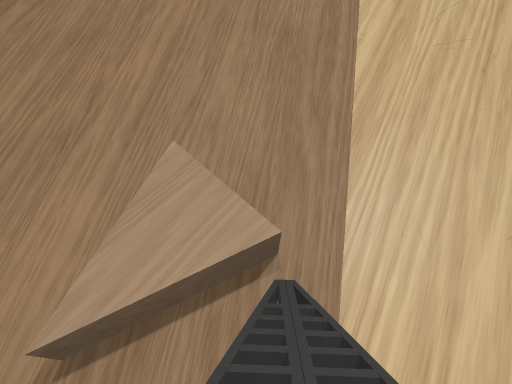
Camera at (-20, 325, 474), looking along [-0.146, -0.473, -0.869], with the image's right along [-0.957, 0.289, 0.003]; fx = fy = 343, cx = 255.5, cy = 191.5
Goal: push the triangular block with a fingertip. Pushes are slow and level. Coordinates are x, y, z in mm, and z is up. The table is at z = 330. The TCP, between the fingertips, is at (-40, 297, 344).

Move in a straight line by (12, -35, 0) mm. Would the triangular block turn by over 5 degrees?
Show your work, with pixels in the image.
The push goes from (284, 286) to (229, 214).
In the image, it goes mostly up.
The center of mass is at (174, 242).
The push's line passes right of the center of mass.
Pushing up, right of the center of mass, turns it counterclockwise.
Answer: Yes.
